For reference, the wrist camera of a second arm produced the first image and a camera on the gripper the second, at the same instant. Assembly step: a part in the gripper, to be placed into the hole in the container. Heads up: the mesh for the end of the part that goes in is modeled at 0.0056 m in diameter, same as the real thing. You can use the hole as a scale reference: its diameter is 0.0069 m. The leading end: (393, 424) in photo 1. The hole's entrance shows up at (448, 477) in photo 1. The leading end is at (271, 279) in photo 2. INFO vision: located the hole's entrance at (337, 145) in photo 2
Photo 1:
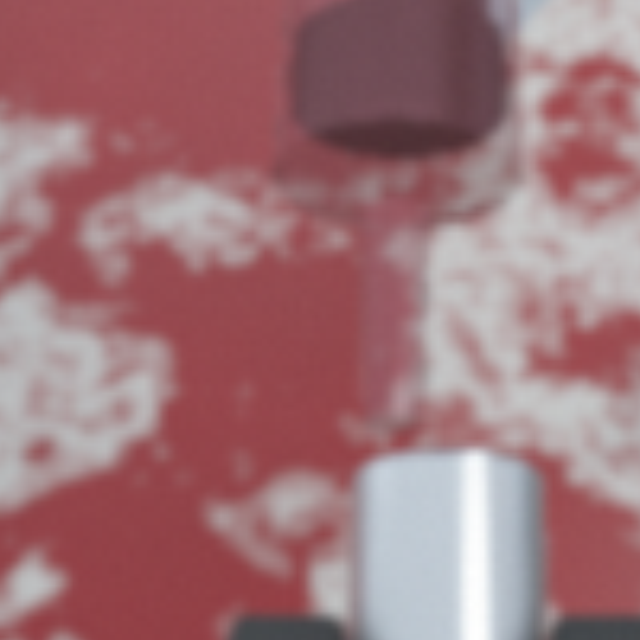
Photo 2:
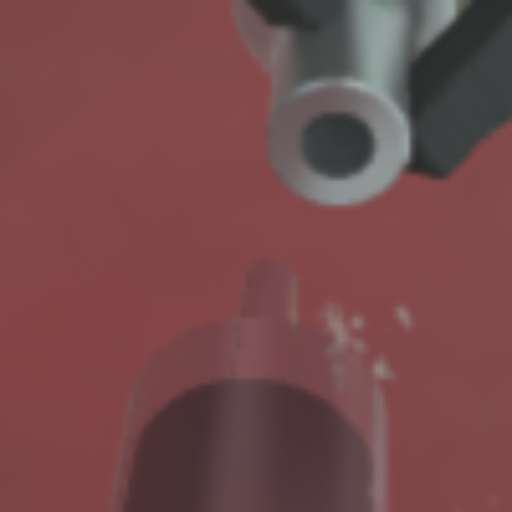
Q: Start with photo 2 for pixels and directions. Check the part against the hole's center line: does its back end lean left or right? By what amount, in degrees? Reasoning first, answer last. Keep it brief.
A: Leading end at (271, 279)
30 mm back along its center line: (250, 505)
If it were straight, that would be at (250, 505)
The difference has a component of 0.0 px left
At about 13.58 px/mm, that's 0.0 / 13.58 = 0.0 mm
Its back end leans asin(0.0 / 30) = 0° that way
So: 0°
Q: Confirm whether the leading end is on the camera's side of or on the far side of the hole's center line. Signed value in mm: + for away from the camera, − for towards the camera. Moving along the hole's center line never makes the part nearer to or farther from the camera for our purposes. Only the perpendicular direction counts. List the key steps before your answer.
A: Photo 2: leading end at (271, 279), hole at (337, 145)
Photo 1: leading end at (393, 424), hole at (448, 477)
Let g be the gap along the axis, d the offset away from photo 2's camera, and s the offset to the right in photo 2
s ≈ -5.0 mm
In photo 2 it looks 12.0 mm out along the axis: 0.48 g + 0.87 d + 0.03 s = 12.0
In photo 1 it looks 3.7 mm out along the axis: 0.96 g - 0.19 d + 0.21 s = 3.7
Solving: g = 7.0 mm, d = 10.1 mm
So: 10.1
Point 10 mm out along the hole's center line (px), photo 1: (448, 334)
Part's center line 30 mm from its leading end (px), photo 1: (399, 74)
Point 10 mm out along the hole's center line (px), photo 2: (334, 203)
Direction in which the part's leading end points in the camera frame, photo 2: [0.00, -0.62, 0.79]
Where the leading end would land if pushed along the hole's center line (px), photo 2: (275, 237)
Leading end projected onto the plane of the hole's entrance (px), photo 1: (391, 520)
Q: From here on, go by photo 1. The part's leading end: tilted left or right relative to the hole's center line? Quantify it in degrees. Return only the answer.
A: 0°
